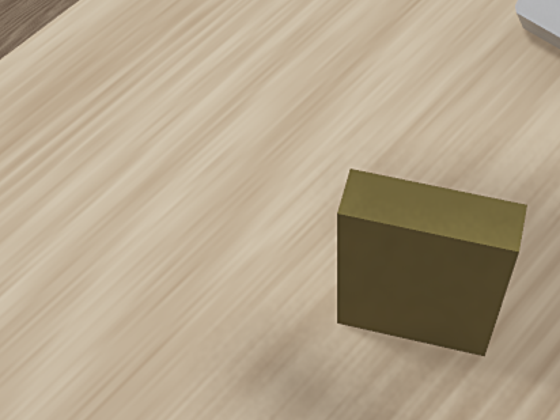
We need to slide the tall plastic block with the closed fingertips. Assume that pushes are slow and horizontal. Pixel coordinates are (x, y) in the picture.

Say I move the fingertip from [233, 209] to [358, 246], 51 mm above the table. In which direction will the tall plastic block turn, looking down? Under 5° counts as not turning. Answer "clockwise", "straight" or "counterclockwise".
straight

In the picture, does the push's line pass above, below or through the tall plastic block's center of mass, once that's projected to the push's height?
Through it

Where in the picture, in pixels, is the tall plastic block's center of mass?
[422, 270]

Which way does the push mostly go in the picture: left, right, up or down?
right
